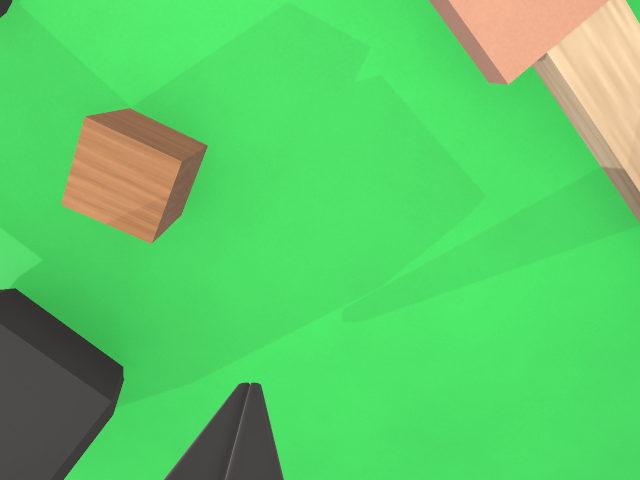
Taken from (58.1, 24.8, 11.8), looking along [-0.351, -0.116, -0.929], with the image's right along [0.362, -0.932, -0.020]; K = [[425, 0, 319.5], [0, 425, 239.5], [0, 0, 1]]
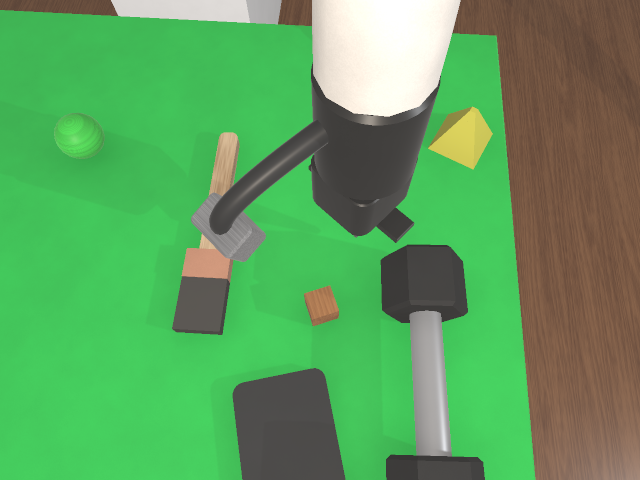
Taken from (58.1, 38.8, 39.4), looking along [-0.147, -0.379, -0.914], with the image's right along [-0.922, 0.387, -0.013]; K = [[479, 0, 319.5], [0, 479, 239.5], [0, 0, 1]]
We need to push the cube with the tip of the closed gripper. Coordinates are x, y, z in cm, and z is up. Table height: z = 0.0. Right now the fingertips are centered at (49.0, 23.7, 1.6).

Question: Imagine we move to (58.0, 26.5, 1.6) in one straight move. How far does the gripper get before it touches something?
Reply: All the way

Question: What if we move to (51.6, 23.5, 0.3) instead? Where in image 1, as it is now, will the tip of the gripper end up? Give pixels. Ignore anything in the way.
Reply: (290, 299)

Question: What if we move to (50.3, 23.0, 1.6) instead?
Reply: (286, 362)

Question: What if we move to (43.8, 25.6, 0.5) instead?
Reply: (163, 459)
